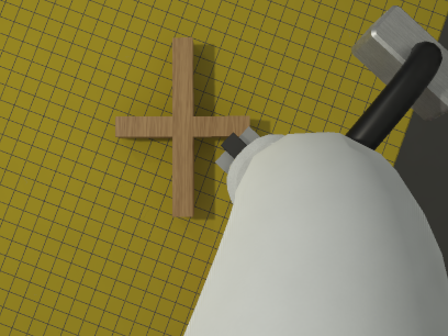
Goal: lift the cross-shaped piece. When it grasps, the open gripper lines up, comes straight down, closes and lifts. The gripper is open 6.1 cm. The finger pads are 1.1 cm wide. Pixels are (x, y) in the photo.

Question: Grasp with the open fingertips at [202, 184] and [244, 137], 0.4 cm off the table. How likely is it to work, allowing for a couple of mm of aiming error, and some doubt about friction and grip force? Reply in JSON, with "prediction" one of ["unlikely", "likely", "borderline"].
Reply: {"prediction": "unlikely"}
